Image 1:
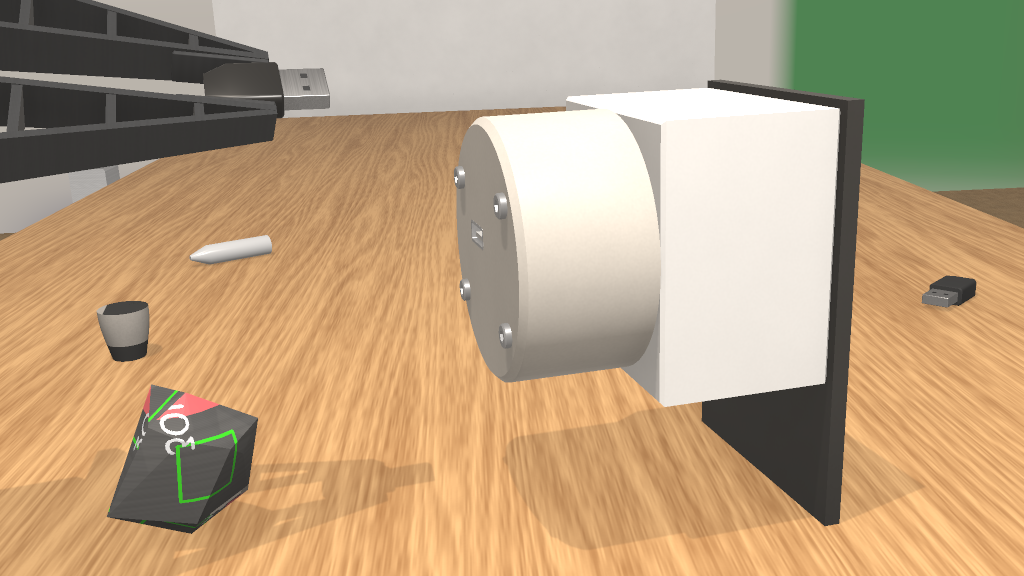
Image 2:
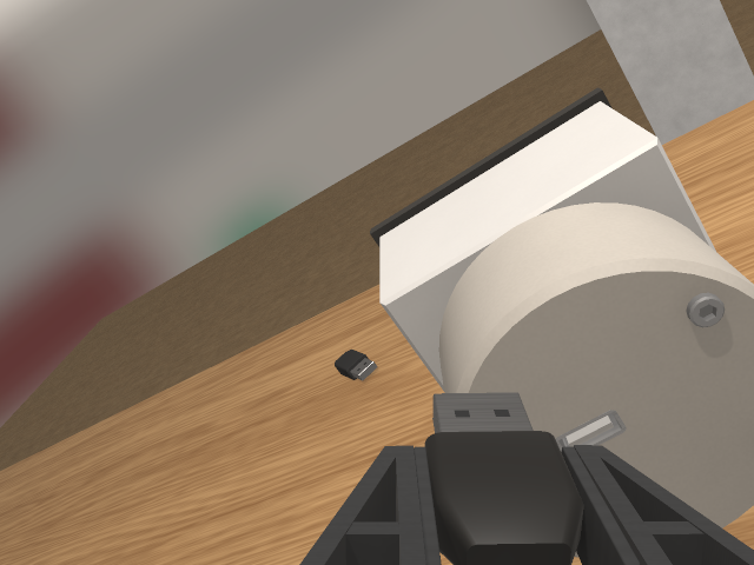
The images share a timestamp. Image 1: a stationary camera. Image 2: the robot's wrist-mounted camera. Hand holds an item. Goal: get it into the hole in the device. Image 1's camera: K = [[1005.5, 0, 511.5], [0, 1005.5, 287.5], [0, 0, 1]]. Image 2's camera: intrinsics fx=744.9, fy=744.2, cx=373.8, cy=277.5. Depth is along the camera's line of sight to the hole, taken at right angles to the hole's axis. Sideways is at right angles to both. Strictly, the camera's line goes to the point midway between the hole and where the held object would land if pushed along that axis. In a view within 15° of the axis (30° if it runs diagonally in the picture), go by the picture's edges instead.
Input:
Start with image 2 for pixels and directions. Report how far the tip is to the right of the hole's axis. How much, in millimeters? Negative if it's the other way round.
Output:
-16.2
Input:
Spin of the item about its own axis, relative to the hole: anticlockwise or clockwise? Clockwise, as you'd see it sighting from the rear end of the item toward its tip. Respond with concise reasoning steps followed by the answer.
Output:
Across its tip, its midline runs from [432, 406] to [517, 405]
Matched to the hole, that would run from [439, 426] to [512, 385]
So it's rolled about 33° clockwise
Final answer: clockwise
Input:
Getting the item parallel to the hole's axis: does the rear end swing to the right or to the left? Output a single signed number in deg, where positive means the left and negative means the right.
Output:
2
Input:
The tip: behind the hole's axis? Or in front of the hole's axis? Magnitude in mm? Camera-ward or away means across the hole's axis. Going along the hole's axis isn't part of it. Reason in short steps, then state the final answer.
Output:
Image 2: tip at [475, 406], hole at [590, 434]
Image 1: tip at [326, 88], hole at [477, 234]
Let g be the gap along the axis, d the offset away from image 2's camera, and s the offset to the right in image 2
s ≈ -16.2 mm
In image 2 it looks -9.1 mm out along the axis: 0.61 g + 0.79 d + 0.07 s = -9.1
In image 1 it looks 35.9 mm out along the axis: 0.98 g + 0.09 d - 0.2 s = 35.9
Solving: g = 36.9 mm, d = -38.6 mm
Final answer: in front, 38.6 mm
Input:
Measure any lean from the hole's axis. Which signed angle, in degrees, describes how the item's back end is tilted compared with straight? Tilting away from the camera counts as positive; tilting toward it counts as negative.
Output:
-2°
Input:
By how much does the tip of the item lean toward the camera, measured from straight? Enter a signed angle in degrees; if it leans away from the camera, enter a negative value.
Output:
-2°
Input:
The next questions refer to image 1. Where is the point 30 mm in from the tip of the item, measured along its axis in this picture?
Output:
[209, 92]
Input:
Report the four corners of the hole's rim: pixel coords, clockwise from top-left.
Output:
[471, 222], [482, 230], [482, 247], [472, 238]
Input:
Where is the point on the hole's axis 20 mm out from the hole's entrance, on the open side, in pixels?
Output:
[406, 241]
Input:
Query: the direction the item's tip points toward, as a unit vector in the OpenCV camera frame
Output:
[0.95, -0.09, 0.29]
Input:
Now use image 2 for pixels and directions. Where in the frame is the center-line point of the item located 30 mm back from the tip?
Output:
[516, 555]
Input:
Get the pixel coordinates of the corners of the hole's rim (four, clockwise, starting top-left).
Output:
[558, 440], [612, 412], [622, 429], [568, 456]
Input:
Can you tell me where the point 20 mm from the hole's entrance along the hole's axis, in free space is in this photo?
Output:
[619, 500]
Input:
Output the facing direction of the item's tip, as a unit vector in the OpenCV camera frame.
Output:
[-0.01, -0.35, 0.94]
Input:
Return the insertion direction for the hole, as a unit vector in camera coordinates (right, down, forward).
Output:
[0.01, -0.39, 0.92]
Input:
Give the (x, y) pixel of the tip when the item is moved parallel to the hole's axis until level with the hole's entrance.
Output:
[451, 296]
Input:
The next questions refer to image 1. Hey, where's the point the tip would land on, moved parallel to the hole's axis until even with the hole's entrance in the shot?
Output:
[463, 80]
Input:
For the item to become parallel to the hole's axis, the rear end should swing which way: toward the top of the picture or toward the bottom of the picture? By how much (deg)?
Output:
down, 1°
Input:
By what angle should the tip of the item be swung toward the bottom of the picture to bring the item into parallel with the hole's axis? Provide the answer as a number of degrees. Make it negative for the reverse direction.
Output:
-1
